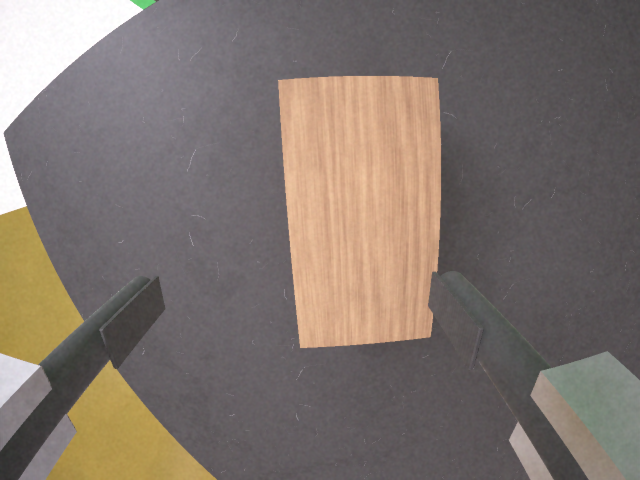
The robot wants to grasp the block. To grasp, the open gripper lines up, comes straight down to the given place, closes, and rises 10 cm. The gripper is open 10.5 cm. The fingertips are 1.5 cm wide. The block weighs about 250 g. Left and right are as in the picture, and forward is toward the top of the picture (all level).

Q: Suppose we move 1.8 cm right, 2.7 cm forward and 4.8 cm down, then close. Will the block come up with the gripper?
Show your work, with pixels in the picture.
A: Open fingertips: (229, 203) and (437, 199)
Their height above the table: 2.7 cm
Way in: clear.
The fingers overlap it by 3.2 cm from their tips.
Width at the pads: 6.1 cm
Once gripped, the pads press on it head-on.
Weight: about 250 g
Center of mass: (357, 208), 0.4 cm horizontally from the middle of where it's gripped
The pads can hold that.
Answer: Yes.

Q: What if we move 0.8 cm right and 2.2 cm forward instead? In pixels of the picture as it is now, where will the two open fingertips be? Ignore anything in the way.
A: (171, 239) and (456, 233)

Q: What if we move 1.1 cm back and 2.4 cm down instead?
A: (187, 291) and (410, 288)

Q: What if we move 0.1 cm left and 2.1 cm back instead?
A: (170, 337) and (420, 335)
